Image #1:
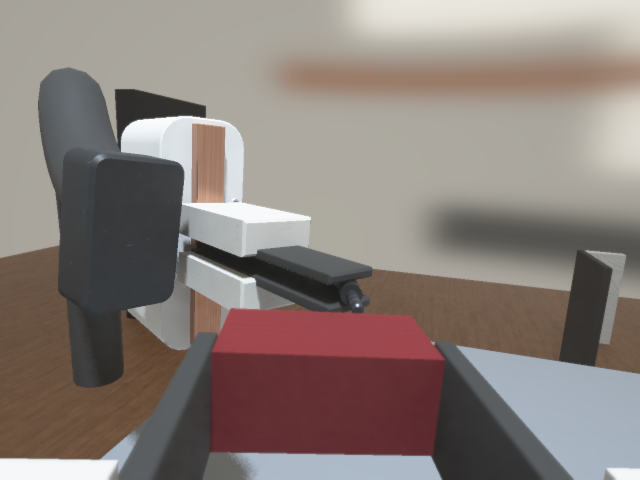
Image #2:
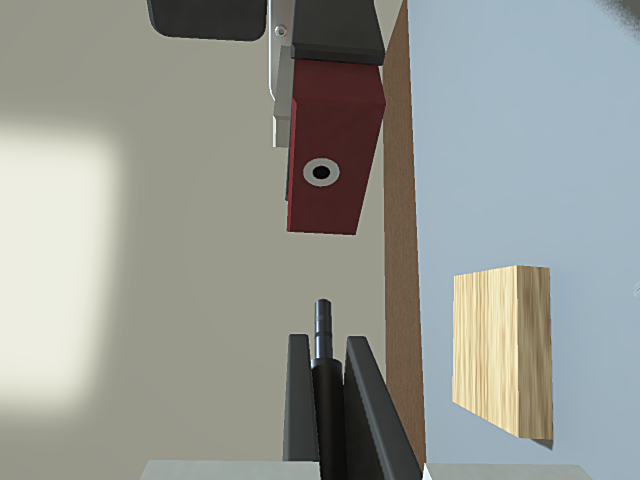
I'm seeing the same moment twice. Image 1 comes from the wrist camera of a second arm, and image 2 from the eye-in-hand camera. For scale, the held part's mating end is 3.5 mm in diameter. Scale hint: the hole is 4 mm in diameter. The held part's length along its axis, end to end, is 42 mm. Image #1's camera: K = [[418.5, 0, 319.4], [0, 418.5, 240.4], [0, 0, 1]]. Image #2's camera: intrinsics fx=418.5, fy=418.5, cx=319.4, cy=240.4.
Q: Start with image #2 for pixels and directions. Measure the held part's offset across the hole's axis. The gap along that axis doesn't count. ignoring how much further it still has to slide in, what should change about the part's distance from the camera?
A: make it closer
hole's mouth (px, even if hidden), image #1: [311, 341]
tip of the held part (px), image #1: [358, 310]
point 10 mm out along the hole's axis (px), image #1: [309, 323]
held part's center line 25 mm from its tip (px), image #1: [347, 284]
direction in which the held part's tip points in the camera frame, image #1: [0.06, 0.18, -0.98]
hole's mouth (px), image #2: [321, 172]
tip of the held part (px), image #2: [322, 301]
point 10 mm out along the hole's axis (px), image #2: [321, 204]
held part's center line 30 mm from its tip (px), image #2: [325, 458]
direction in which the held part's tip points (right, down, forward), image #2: [-0.01, -0.76, 0.65]
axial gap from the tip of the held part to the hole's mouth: 24.6 mm
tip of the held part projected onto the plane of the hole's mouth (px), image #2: [321, 217]
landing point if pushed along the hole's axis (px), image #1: [374, 349]
